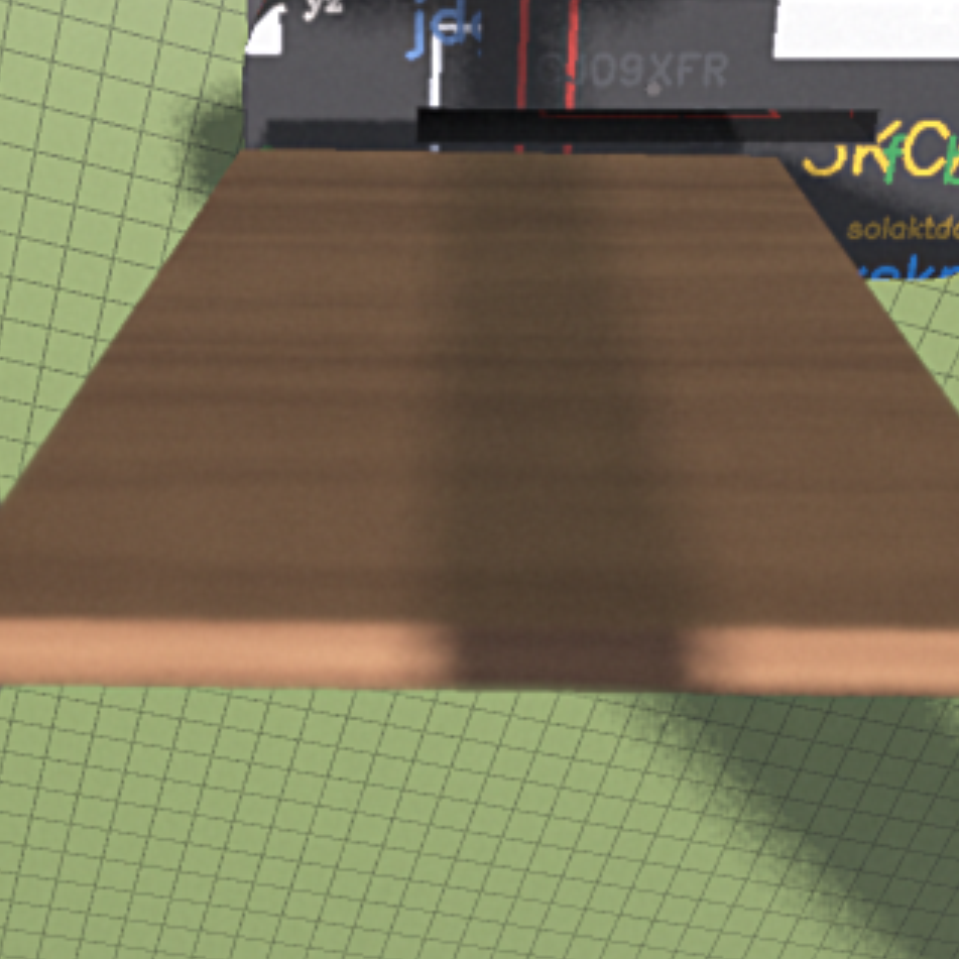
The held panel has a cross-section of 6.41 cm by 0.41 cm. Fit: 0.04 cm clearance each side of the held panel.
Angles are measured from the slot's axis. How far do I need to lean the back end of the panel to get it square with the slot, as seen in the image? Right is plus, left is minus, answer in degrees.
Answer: 2°

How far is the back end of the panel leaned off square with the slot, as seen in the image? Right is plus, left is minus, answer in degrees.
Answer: -2°

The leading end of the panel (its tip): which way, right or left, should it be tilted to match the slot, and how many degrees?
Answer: Left, 2°

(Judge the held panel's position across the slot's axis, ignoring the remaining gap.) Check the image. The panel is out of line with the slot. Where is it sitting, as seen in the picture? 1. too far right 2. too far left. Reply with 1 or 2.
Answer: 2

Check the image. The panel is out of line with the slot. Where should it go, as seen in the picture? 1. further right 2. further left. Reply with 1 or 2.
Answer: 1

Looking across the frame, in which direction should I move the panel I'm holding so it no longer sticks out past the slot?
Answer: To the right.

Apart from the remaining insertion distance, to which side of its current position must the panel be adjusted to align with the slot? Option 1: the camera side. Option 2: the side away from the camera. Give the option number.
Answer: 2

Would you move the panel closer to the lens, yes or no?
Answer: No

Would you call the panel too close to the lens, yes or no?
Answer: Yes

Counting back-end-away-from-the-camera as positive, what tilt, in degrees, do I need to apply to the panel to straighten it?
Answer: 6 degrees

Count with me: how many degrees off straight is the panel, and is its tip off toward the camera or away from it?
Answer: 6 degrees, away from the camera.
